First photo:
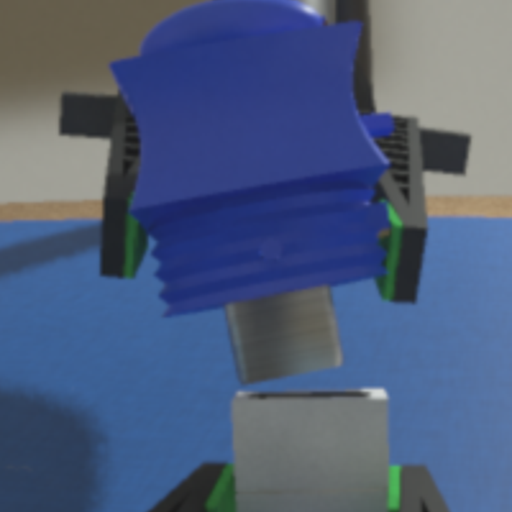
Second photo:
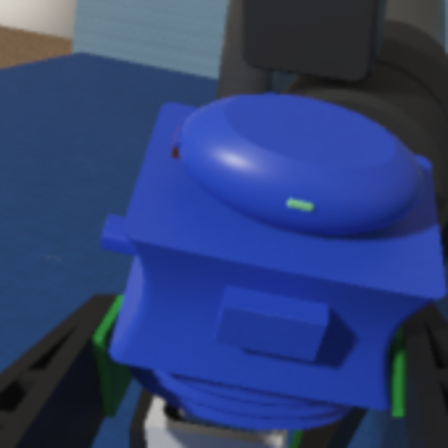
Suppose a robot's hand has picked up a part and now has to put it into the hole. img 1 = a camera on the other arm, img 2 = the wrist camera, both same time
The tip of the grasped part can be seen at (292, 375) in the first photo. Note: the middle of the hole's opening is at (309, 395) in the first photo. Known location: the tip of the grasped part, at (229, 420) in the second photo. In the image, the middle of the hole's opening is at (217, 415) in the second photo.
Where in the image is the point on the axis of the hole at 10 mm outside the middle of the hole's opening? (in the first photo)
(308, 329)

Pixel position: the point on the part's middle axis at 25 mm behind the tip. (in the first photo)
(262, 217)

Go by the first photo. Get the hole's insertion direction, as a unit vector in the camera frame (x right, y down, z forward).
[0.02, 1.00, 0.03]

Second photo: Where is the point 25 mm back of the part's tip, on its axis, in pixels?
(256, 322)

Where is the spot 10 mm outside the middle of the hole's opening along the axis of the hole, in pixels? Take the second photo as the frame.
(216, 374)

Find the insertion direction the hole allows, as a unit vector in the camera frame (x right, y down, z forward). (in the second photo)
[-0.10, 0.87, 0.48]

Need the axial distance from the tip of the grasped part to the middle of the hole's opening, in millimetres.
2.7

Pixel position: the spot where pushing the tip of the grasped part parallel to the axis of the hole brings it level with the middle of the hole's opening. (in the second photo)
(229, 430)

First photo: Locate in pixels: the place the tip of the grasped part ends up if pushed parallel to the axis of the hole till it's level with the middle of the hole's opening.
(293, 392)

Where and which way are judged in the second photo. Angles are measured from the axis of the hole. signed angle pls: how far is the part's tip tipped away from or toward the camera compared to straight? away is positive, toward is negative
+6°

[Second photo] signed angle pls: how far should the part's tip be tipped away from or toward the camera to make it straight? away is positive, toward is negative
-6°

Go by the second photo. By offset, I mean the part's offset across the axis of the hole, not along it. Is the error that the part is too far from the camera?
No

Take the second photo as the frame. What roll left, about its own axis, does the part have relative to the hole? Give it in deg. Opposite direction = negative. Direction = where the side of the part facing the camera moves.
-5

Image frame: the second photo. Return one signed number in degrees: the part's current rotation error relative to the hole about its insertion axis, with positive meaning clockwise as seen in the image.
-5

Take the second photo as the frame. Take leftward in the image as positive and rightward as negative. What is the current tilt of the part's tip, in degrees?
9°

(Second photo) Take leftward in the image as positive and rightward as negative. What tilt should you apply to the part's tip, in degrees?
-9°

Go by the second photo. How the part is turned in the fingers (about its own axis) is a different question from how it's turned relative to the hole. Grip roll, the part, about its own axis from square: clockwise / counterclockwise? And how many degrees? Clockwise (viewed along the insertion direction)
1 degree clockwise
